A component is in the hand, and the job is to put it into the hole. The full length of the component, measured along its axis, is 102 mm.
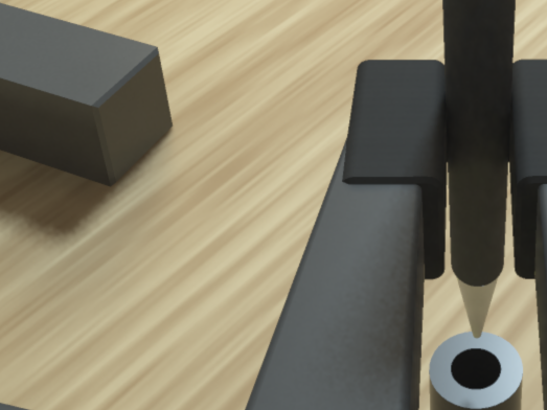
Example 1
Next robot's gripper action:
Tilt the component's upper end 16 degrees farther from the camera, pivoting on its tip. Then slide it straight in.
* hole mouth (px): (475, 368)
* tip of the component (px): (477, 334)
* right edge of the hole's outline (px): (501, 368)
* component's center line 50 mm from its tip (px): (478, 151)
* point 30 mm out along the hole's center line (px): (477, 229)
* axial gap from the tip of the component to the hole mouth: 8 mm
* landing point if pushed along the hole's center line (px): (476, 370)
